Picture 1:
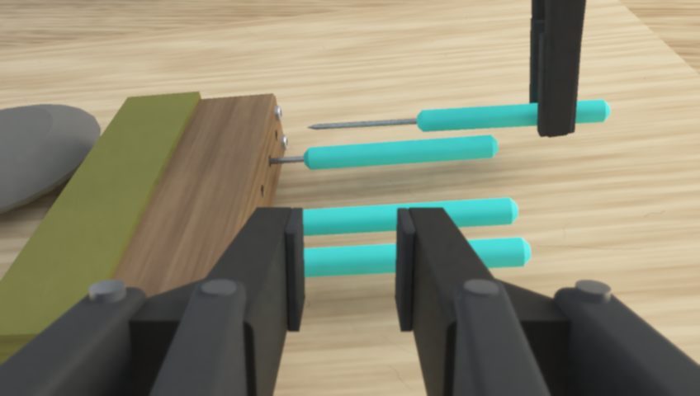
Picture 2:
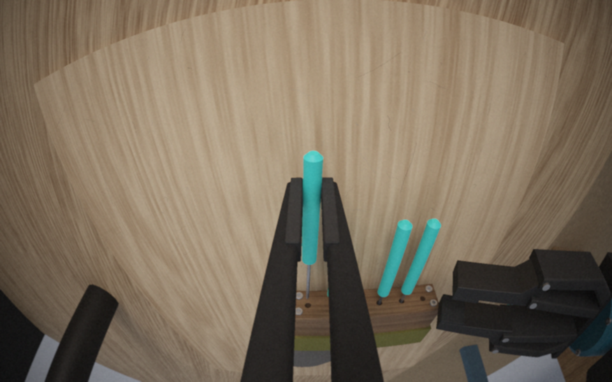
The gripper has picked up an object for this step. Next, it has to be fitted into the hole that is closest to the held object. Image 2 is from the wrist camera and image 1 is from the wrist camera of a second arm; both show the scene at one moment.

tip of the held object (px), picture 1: (307, 127)
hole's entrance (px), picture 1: (276, 135)
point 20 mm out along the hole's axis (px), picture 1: (330, 131)
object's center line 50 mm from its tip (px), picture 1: (446, 119)
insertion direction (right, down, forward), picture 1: [-0.99, 0.06, 0.09]
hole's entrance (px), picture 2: (307, 305)
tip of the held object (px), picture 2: (307, 299)
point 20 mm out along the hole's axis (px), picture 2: (307, 289)
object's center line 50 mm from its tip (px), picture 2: (309, 248)
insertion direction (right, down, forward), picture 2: [0.02, 0.82, 0.57]
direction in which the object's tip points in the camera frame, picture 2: [-0.02, 0.82, 0.58]
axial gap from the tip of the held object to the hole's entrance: 12 mm
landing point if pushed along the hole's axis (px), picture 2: (307, 307)
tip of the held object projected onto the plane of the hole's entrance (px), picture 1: (275, 129)
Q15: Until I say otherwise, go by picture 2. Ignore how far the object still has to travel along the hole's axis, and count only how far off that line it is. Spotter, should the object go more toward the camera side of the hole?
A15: No
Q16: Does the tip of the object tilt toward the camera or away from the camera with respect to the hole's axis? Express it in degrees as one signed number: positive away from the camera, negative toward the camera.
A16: 0
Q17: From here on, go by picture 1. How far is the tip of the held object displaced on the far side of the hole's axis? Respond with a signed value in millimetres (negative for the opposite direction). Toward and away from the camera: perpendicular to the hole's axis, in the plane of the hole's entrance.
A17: -1
